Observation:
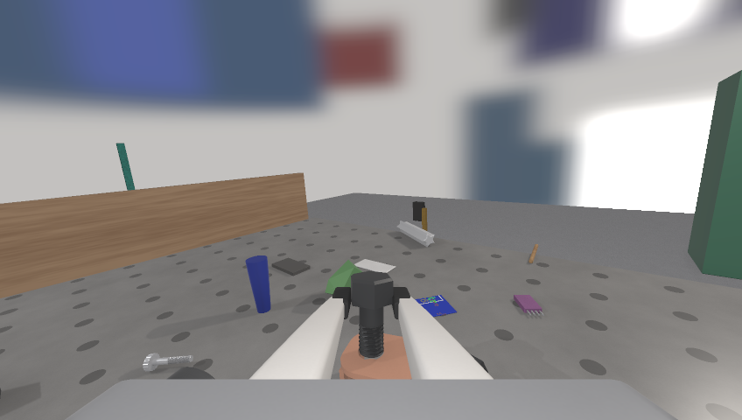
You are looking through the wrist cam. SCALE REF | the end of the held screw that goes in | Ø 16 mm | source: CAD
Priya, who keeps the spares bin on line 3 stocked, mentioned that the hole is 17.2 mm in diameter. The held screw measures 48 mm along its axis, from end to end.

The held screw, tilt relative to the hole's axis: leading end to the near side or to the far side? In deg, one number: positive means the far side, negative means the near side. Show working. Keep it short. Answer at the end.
If it were straight, the held screw would be seen about 51° from end-on
It's seen about 61° from end-on
Its back end leans 61 - 51 = 10° to the far side, so its leading end points to the near side
Final answer: -10
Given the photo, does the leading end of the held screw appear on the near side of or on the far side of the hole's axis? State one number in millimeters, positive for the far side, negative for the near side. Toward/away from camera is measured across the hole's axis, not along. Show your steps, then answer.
Leading end at (371, 351), hole at (371, 350)
Gap along the axis ≈ 2.4 mm
Pushed straight in, it lands at (371, 354)
Its miss has a component of 4.4 px to the near side
Scale that way ≈ 1.12 px/mm
Offset = 4.4 / 1.12 = 3.9 mm
Final answer: -3.9
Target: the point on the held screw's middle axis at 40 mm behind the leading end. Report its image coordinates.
(371, 288)
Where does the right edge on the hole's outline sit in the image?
(384, 349)
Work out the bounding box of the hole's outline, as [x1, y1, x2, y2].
[357, 341, 384, 360]
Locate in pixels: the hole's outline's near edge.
(371, 360)
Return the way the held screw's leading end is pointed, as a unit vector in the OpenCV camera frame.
[0.00, 1.00, 0.02]
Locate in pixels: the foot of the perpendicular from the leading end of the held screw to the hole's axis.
(370, 347)
